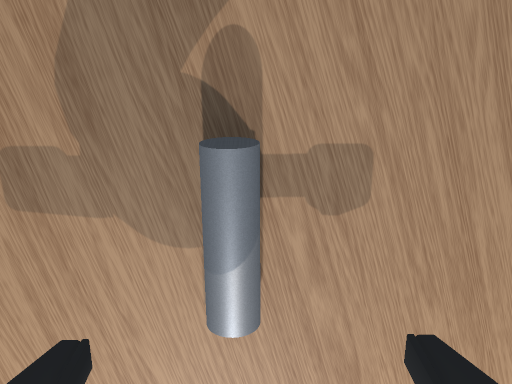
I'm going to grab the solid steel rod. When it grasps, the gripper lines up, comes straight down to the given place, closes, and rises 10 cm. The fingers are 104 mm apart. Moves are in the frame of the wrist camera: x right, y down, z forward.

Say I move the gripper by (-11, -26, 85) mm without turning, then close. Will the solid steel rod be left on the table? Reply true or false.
false

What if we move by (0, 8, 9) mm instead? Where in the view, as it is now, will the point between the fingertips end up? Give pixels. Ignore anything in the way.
(249, 363)

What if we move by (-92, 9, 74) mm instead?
(62, 317)
